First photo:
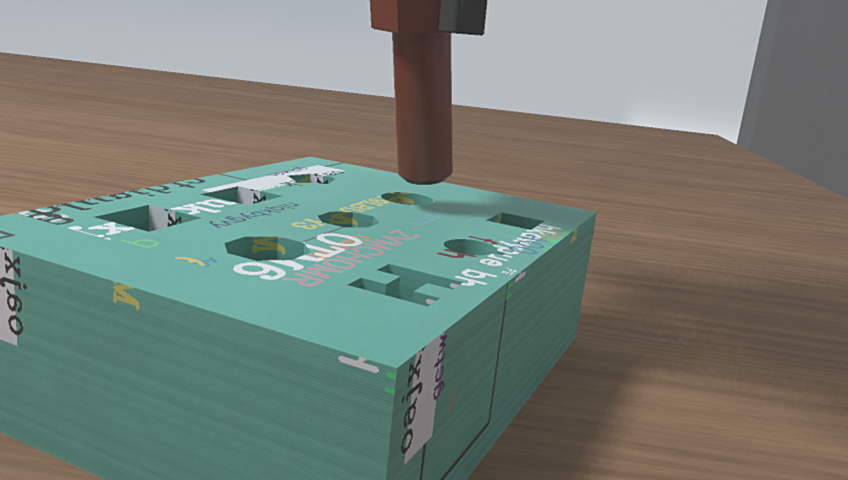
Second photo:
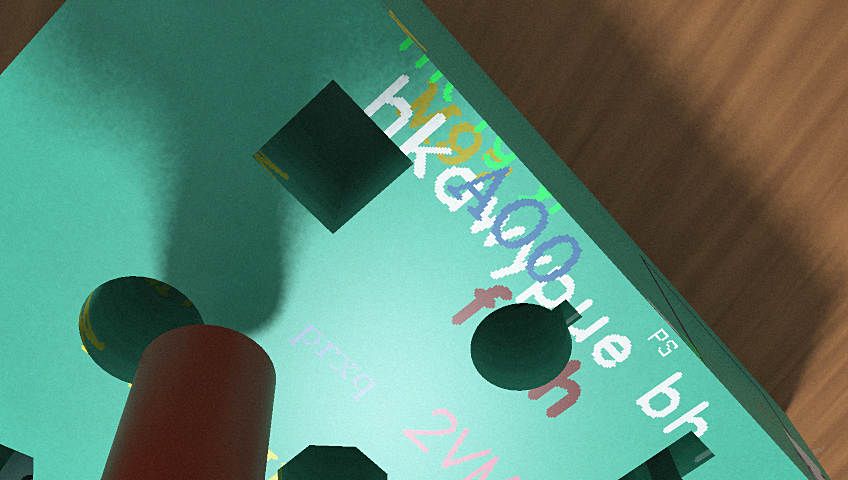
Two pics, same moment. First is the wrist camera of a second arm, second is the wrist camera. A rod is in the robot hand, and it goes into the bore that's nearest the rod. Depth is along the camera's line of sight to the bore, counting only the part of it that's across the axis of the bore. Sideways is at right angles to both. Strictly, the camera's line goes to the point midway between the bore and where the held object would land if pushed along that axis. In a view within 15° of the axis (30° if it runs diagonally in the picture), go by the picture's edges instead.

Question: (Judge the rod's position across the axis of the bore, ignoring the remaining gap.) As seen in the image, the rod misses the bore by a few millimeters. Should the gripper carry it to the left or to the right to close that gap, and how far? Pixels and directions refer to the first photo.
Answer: To the left, 4.8 mm
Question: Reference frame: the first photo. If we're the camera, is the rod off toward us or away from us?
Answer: toward us
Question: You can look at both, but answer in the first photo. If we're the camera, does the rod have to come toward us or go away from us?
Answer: away from us
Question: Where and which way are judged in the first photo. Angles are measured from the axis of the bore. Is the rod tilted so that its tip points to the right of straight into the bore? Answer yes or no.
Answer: yes
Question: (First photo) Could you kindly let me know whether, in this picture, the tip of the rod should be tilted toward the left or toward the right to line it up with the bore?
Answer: The tip should be tilted toward the left.
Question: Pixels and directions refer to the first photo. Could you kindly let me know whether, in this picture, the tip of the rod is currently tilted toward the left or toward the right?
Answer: The tip is tilted toward the right.
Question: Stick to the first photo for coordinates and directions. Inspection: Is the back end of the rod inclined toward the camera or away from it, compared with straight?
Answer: The back end is inclined 7° toward the camera.
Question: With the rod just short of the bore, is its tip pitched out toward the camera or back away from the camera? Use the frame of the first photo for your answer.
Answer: Back away from the camera
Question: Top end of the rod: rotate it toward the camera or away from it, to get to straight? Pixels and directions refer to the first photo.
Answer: Away
